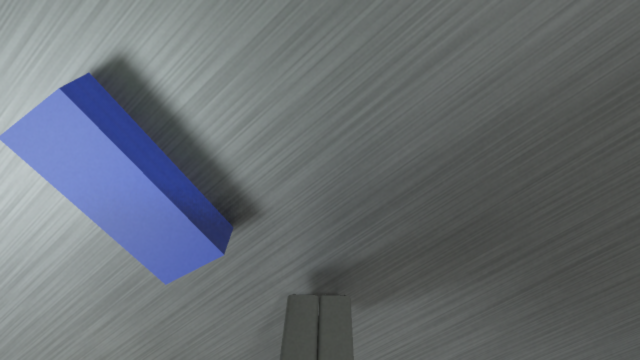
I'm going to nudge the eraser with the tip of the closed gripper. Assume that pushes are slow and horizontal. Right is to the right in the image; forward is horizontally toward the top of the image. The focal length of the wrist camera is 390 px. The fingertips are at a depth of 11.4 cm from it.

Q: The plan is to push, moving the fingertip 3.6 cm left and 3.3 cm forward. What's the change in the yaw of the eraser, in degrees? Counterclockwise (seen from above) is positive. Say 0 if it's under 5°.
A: 0

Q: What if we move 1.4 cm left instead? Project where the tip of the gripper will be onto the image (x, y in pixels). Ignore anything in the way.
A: (270, 307)

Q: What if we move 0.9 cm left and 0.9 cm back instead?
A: (290, 328)
